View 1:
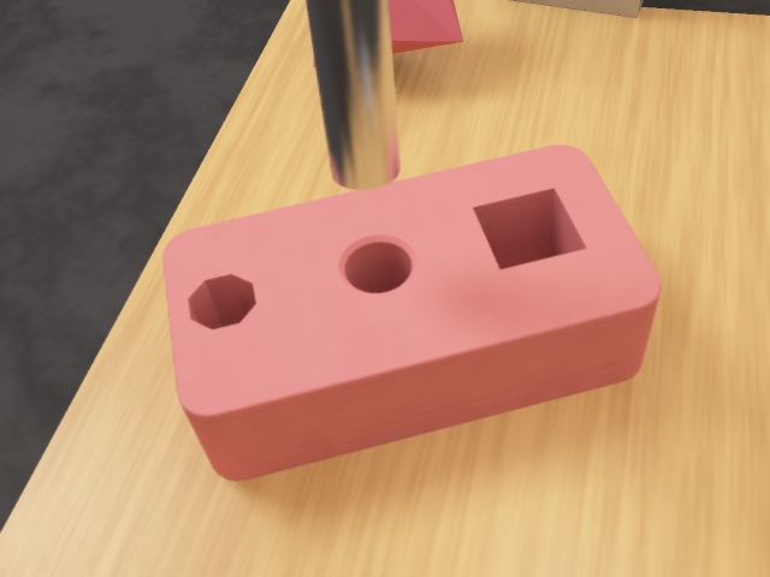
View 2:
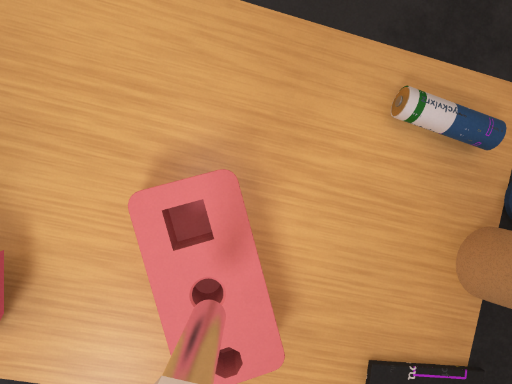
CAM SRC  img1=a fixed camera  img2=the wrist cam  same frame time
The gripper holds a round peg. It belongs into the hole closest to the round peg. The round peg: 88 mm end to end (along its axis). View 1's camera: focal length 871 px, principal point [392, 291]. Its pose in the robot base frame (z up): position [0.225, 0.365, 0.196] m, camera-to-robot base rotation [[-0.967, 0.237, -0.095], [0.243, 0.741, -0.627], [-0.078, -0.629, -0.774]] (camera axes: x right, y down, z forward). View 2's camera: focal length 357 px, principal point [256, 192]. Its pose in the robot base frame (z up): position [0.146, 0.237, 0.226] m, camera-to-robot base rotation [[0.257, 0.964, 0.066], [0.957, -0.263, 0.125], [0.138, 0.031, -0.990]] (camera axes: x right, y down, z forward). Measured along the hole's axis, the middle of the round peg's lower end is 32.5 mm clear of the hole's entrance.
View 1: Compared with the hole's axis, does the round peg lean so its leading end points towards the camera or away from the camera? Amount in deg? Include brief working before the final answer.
If it were straight, the round peg would be seen about 47° from end-on
It's seen about 55° from end-on
Its tail end leans 55 - 47 = 8° away from the camera, so its leading end points towards the camera
So: 8° towards

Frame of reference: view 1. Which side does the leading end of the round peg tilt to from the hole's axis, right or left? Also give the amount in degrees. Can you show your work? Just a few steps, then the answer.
Leading end at [365, 168]
30 mm back along its center line: [352, 44]
If it were straight, that would be at [350, 55]
The difference has a component of 3.5 px right
At about 5.09 px/mm, that's 3.5 / 5.09 = 0.7 mm
Its tail end leans asin(0.7 / 30) = 1° that way, so its leading end points left
So: 1° left
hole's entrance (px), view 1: [377, 263]
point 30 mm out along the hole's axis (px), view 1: [365, 176]
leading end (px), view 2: [208, 316]
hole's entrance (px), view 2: [207, 294]
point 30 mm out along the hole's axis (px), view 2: [208, 315]
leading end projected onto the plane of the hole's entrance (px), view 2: [208, 294]
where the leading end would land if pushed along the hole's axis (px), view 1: [378, 264]

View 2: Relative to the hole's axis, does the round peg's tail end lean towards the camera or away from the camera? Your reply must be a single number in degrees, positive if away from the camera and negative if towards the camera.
0
